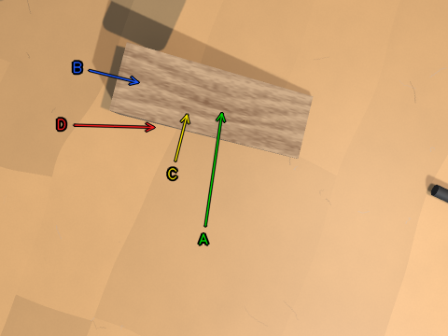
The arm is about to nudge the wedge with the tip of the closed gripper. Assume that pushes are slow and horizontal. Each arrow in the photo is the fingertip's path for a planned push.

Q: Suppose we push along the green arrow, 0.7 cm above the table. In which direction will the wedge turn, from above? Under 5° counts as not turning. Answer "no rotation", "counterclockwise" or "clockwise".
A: counterclockwise
